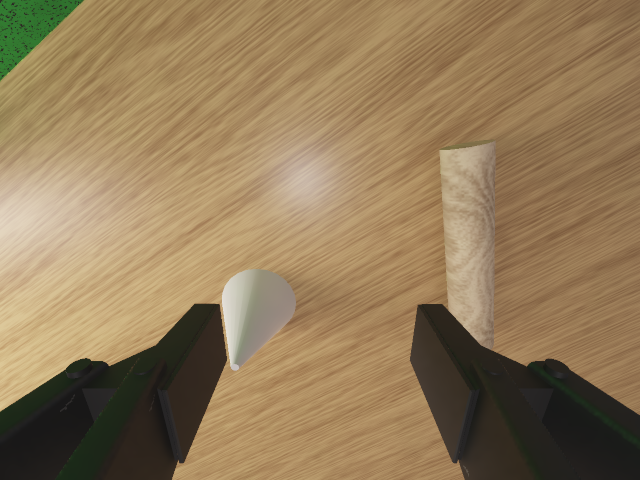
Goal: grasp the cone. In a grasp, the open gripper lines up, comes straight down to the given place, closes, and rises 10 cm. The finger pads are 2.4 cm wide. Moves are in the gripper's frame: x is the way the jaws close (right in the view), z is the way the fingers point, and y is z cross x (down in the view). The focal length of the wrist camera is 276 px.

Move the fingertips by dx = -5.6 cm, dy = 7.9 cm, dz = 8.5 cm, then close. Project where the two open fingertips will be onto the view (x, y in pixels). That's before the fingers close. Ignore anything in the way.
[197, 346] and [288, 346]

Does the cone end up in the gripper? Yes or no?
Yes

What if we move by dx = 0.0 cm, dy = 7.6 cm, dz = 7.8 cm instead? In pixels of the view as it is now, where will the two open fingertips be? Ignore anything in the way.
[271, 349] and [365, 349]

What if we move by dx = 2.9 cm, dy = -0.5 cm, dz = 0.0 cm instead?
[304, 321] and [496, 321]

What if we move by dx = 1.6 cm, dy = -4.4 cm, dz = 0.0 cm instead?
[262, 211] and [484, 212]

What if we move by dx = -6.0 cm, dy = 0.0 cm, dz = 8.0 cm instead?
[169, 249] and [276, 249]

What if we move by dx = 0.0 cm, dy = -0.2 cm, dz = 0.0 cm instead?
[223, 329] and [413, 329]

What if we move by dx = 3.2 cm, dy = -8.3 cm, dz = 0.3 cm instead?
[314, 63] and [568, 65]

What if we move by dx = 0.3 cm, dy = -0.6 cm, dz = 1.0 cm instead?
[238, 302] and [413, 303]

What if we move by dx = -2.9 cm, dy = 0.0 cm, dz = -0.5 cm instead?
[132, 341] and [330, 341]
